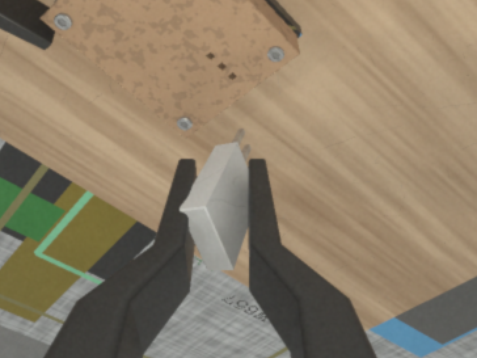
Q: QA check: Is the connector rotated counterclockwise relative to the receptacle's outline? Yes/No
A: No
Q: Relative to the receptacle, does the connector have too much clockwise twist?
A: Yes.
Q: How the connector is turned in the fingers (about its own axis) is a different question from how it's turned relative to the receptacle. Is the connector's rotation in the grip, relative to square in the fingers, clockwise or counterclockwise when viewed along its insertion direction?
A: Counterclockwise
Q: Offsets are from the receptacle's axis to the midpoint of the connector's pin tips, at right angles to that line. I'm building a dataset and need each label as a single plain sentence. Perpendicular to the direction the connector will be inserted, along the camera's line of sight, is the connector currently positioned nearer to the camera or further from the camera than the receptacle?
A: It is positioned further from the camera.
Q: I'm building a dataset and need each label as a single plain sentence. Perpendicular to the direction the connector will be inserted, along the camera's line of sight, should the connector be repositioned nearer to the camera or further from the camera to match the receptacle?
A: It should be repositioned nearer to the camera.
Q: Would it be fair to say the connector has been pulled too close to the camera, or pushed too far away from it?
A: pushed
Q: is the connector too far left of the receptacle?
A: no
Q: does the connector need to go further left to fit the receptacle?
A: yes
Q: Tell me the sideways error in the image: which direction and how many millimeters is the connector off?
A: Right, 10.3 mm
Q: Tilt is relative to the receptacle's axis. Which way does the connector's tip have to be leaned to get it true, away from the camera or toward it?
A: Toward
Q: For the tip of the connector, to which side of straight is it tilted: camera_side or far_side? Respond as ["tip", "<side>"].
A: ["tip", "far_side"]
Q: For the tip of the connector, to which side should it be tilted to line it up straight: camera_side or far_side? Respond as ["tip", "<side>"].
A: ["tip", "camera_side"]
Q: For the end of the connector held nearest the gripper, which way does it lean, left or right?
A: left
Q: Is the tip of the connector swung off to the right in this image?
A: Yes.
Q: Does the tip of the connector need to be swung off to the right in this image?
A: No.
